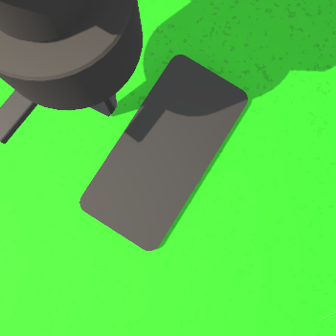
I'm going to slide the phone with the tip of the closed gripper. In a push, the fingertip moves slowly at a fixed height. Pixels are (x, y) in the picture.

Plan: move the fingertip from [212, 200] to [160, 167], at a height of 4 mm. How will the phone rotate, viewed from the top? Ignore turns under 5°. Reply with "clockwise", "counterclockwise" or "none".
clockwise
